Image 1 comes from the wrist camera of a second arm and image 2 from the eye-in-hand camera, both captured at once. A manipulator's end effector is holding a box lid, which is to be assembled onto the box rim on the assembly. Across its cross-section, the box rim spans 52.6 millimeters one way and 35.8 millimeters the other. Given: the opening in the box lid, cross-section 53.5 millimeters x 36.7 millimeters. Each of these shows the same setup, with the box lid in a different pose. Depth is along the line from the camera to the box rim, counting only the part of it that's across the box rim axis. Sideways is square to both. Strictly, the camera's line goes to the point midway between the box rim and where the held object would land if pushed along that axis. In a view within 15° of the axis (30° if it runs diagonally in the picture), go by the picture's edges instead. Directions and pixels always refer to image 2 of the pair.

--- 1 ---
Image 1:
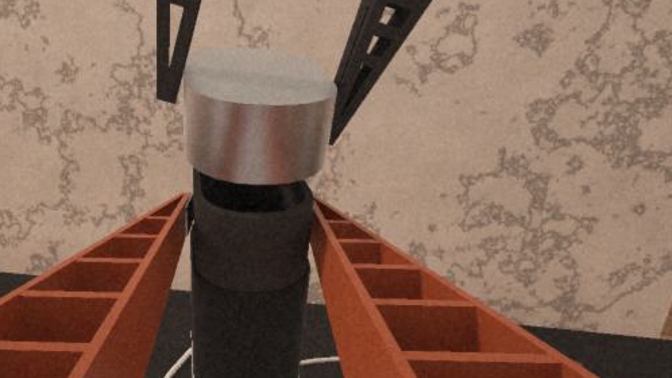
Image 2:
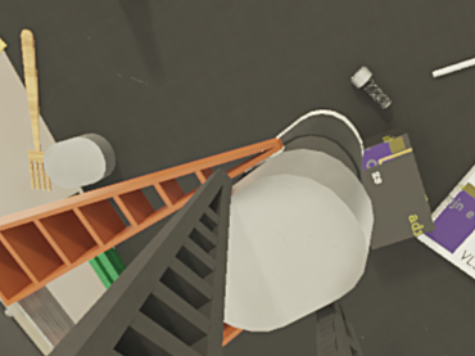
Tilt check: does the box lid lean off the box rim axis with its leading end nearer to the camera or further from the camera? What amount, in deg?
nearer, 6°
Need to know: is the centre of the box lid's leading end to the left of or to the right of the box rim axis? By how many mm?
right, 1.4 mm
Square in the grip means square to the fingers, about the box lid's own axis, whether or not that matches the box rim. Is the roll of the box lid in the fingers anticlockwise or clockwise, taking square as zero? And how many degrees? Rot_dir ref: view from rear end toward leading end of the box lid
anticlockwise, 2°
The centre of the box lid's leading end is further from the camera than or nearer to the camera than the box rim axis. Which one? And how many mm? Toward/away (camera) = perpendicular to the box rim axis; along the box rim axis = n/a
nearer, 2.0 mm
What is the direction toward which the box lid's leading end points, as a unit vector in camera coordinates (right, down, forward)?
[0.25, -0.46, 0.85]

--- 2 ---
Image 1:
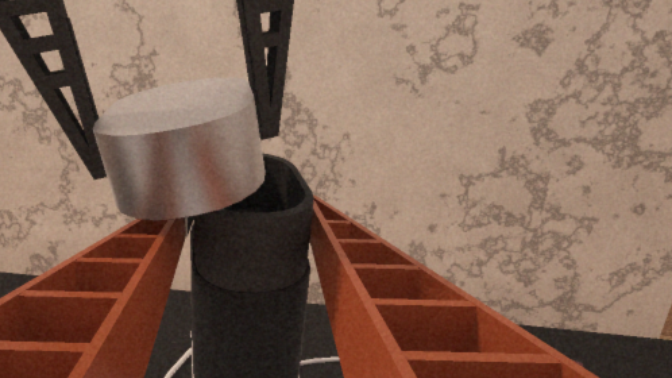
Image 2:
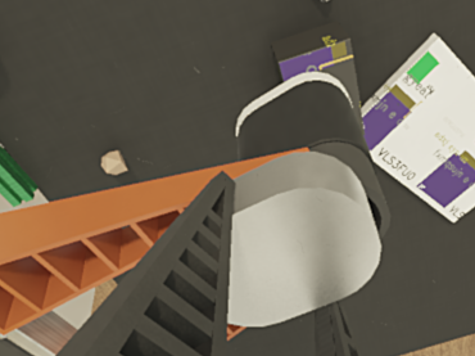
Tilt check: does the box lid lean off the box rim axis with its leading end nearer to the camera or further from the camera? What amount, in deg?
further, 10°
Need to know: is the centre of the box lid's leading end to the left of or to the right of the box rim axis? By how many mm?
left, 12.3 mm
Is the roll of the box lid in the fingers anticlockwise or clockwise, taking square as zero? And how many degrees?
clockwise, 12°
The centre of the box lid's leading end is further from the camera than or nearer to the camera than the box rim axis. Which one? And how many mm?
nearer, 14.6 mm
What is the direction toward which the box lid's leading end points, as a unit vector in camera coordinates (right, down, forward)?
[-0.01, -0.58, 0.81]
